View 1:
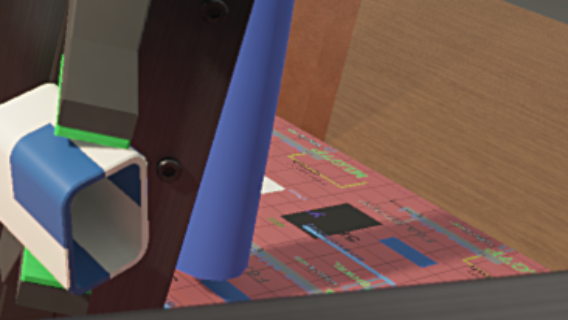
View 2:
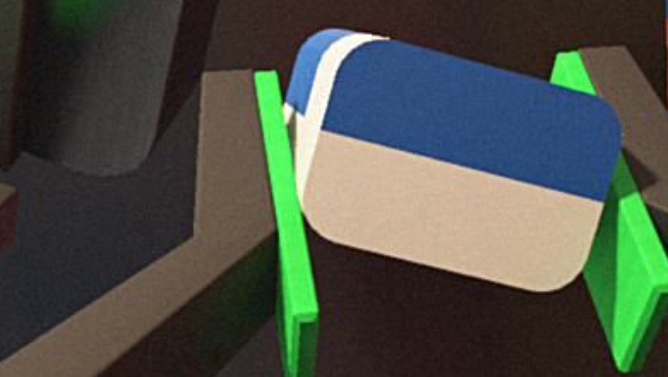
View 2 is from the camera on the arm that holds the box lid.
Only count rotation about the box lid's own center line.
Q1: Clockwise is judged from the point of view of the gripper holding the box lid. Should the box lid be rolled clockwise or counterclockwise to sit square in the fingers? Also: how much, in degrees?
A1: counterclockwise, 18.2°

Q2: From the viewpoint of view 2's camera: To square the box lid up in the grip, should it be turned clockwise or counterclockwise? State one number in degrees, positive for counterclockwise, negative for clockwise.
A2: 18.2
